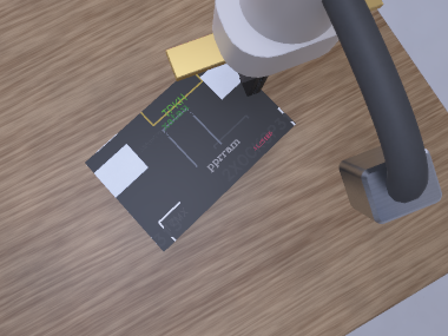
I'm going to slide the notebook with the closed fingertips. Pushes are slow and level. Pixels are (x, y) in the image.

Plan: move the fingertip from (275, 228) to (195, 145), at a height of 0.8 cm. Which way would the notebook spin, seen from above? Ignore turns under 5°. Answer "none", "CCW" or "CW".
none
